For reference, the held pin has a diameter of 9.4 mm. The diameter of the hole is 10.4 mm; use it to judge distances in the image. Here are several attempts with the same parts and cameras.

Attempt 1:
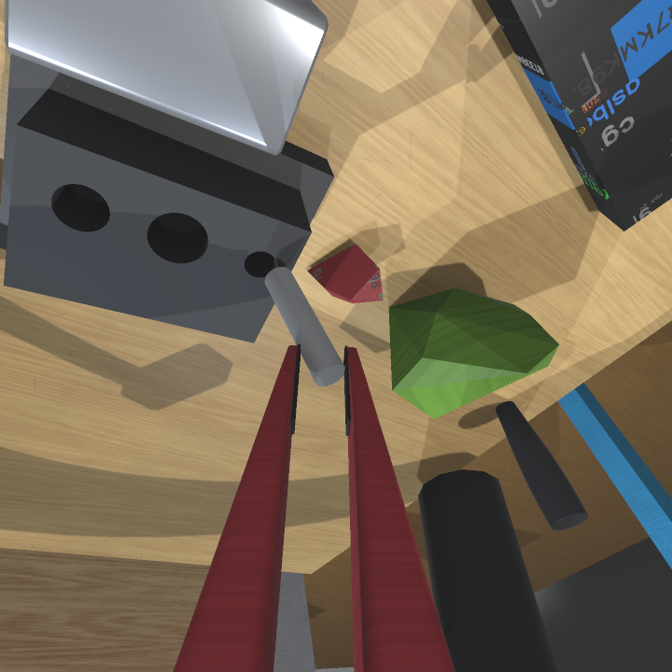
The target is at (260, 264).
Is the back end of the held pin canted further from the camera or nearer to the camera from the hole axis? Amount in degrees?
Further, 8°

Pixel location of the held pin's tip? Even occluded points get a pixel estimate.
(278, 278)

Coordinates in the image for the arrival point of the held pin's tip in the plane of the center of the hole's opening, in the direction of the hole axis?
(276, 268)

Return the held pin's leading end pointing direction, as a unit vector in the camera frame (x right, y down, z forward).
[-0.42, -0.72, 0.55]

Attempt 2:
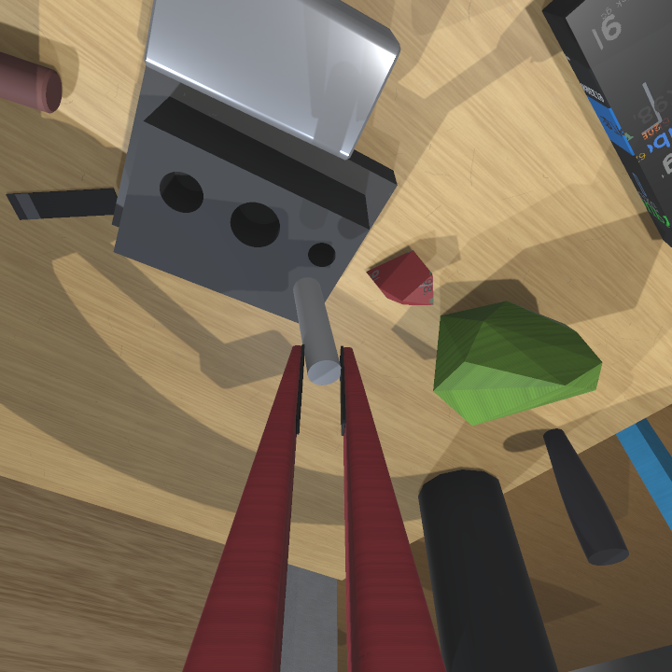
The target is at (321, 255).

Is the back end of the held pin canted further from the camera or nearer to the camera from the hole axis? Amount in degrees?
Nearer, 2°

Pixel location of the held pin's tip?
(306, 289)

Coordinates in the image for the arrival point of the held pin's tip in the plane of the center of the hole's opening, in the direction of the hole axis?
(309, 257)

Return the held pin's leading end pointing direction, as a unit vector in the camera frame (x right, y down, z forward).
[-0.17, -0.63, 0.76]

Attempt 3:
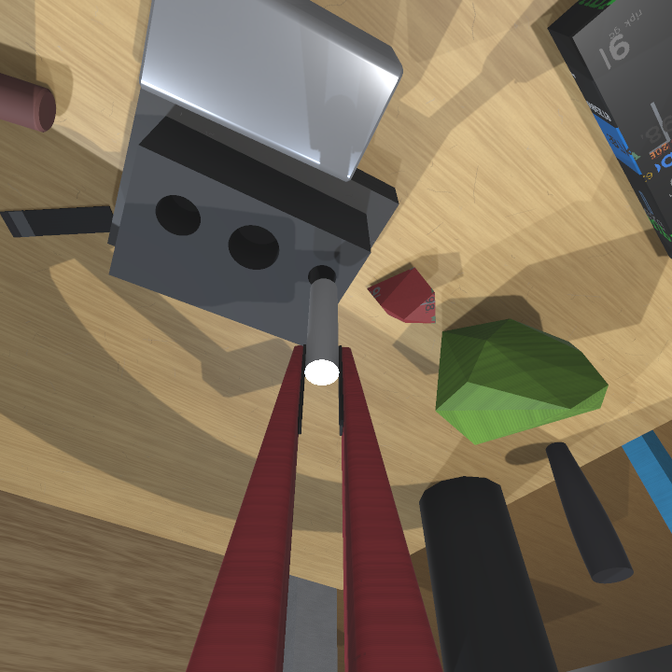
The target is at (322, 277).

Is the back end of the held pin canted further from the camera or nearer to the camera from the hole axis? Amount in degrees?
Nearer, 3°

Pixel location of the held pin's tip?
(323, 290)

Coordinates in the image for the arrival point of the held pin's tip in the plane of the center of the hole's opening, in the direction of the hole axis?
(324, 271)

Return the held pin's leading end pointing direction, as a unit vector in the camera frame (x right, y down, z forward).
[-0.01, -0.62, 0.79]

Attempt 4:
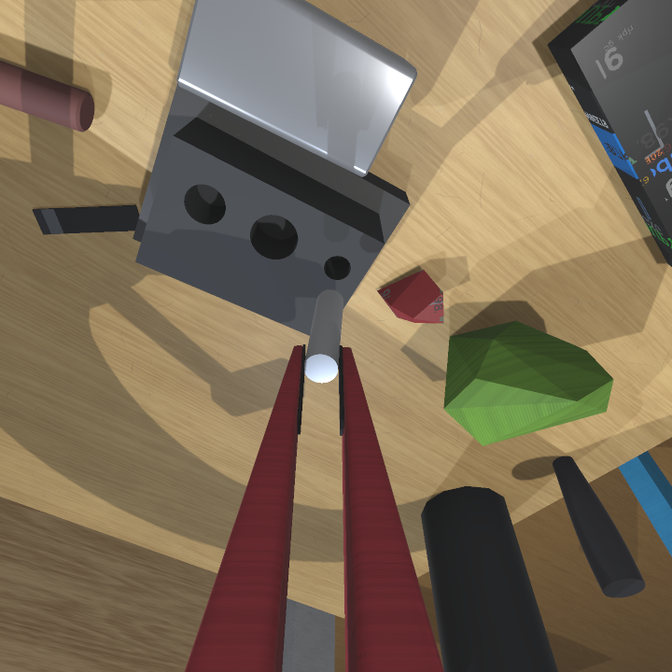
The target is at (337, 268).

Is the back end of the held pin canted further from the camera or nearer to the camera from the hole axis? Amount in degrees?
Nearer, 6°

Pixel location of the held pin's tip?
(330, 301)

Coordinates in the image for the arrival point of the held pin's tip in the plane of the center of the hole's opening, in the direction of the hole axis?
(331, 272)

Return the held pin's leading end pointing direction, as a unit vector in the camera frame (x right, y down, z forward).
[0.04, -0.50, 0.86]

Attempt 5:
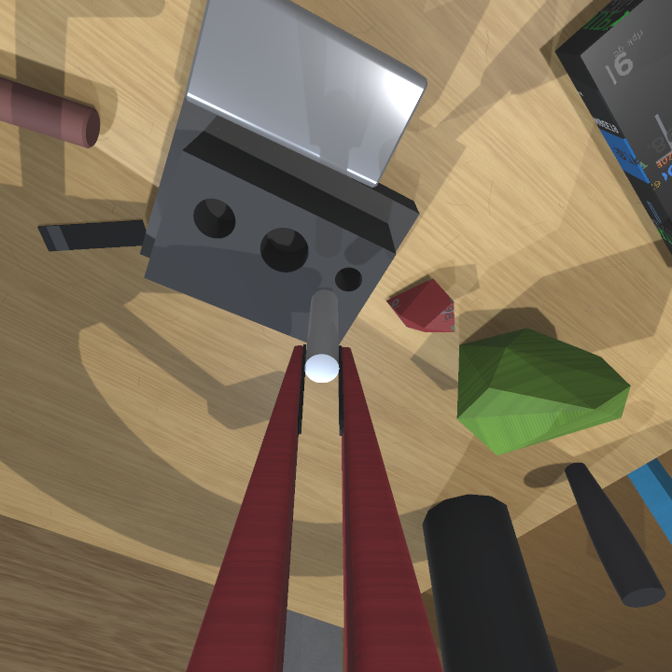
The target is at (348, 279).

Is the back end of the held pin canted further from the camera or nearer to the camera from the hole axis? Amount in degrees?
Nearer, 5°

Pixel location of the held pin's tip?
(324, 301)

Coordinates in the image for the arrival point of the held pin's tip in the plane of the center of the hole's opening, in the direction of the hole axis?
(325, 278)

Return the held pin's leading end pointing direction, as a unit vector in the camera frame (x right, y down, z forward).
[-0.01, -0.50, 0.87]

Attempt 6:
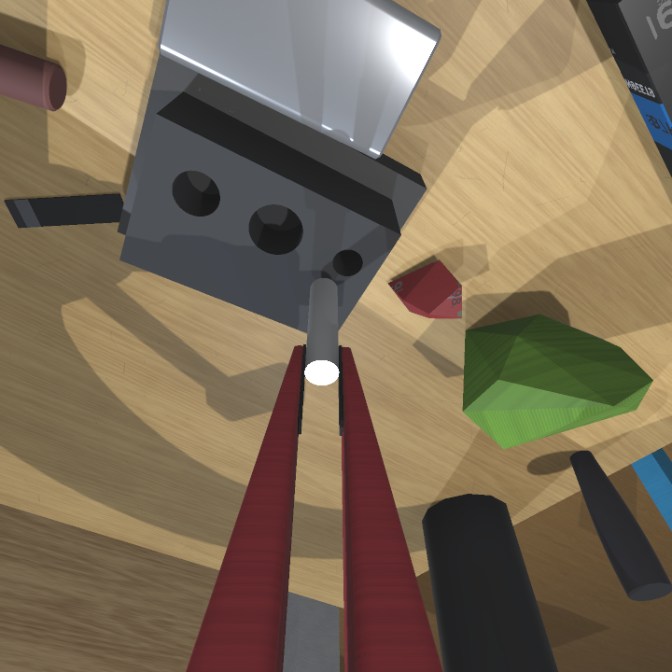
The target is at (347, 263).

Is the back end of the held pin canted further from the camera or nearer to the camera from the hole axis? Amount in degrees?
0°

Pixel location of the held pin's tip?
(323, 289)

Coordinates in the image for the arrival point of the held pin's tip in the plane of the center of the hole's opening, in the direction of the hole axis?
(324, 281)

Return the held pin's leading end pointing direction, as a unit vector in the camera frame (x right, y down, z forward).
[-0.01, -0.62, 0.78]

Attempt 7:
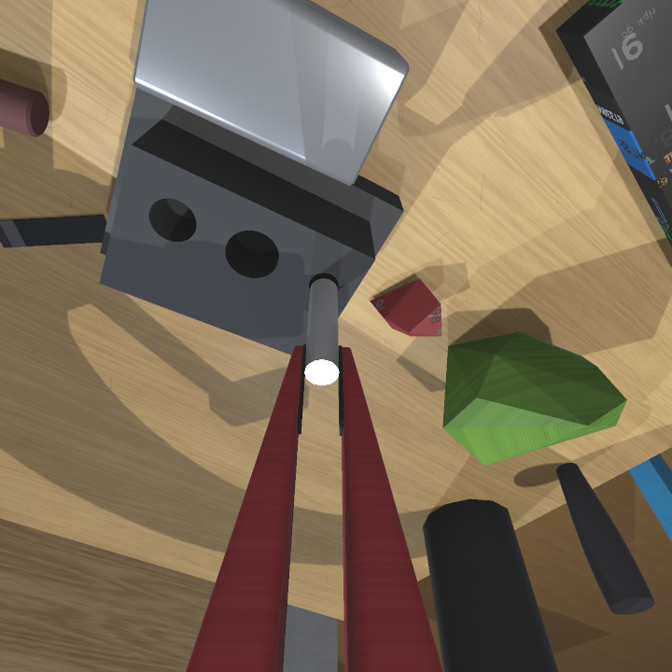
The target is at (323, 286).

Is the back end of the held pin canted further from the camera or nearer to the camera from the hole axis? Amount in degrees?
0°

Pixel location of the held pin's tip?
(323, 290)

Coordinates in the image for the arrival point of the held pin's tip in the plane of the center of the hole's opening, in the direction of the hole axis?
(323, 286)

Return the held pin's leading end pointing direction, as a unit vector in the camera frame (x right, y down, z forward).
[-0.01, -0.62, 0.79]

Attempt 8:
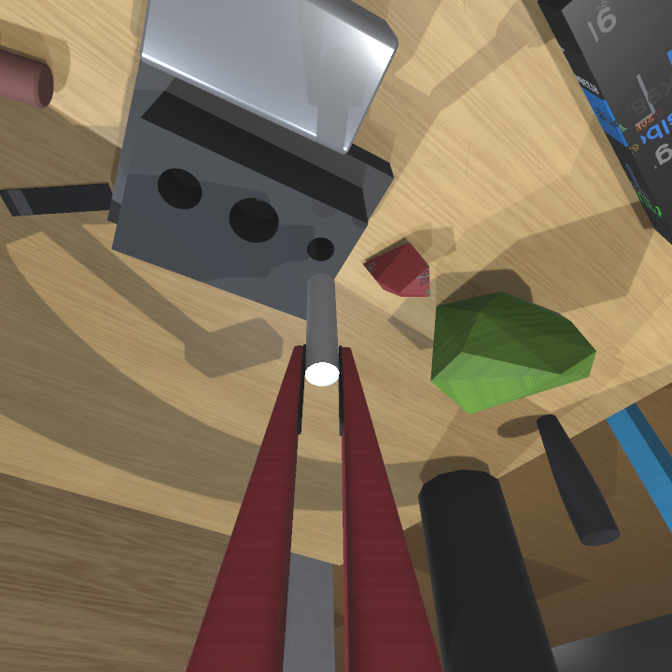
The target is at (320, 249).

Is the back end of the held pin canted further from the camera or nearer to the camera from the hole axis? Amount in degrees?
0°

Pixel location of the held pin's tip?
(321, 284)

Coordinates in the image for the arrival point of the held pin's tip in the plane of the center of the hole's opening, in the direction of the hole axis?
(320, 249)

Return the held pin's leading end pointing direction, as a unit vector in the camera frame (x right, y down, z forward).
[-0.04, -0.67, 0.74]
